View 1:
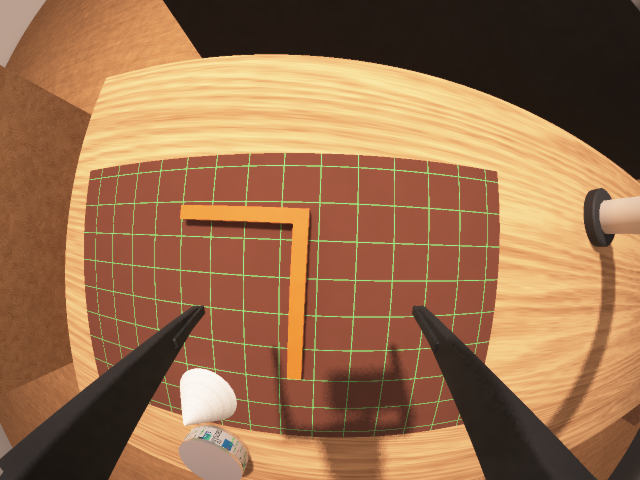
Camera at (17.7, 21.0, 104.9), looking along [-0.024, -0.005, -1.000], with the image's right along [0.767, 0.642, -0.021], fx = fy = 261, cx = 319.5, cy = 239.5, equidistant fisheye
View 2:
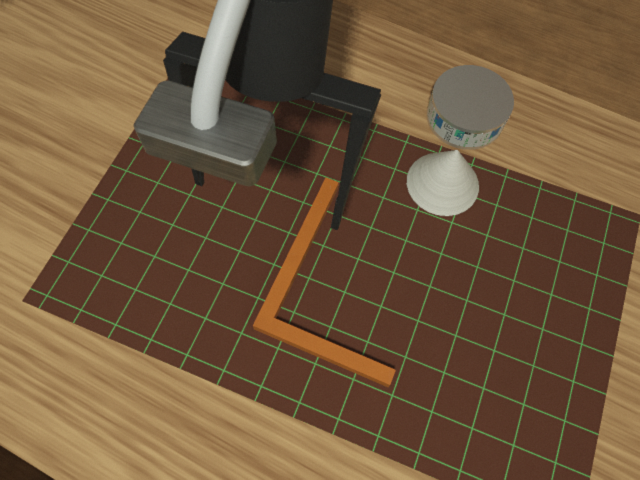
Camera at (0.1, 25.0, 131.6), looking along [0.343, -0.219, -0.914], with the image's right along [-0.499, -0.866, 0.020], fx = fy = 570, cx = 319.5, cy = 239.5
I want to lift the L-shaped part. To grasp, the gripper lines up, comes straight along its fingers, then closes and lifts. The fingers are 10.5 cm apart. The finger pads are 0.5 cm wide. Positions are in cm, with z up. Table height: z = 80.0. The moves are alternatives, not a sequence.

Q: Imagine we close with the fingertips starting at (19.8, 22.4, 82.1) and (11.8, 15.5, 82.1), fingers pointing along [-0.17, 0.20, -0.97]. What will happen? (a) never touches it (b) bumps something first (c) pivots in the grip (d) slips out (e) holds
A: a

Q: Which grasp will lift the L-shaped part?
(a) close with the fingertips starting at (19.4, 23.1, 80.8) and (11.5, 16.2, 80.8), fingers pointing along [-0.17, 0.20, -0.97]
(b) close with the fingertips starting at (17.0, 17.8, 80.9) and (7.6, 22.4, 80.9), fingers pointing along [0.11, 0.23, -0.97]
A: (a)

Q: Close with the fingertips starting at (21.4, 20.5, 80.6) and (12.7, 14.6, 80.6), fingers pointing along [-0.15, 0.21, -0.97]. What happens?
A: It's held firmly, and lifts cleanly.

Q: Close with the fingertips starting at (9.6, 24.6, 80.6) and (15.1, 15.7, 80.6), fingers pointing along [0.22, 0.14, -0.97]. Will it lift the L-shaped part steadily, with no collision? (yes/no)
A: yes

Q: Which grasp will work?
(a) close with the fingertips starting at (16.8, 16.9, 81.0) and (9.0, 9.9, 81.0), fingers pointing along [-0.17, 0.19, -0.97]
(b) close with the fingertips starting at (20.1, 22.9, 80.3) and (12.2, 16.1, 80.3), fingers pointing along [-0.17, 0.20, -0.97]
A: (b)

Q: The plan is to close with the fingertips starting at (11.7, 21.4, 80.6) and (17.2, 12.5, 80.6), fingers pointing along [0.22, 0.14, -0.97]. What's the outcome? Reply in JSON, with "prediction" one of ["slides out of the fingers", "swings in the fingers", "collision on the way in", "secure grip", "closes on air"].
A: {"prediction": "secure grip"}
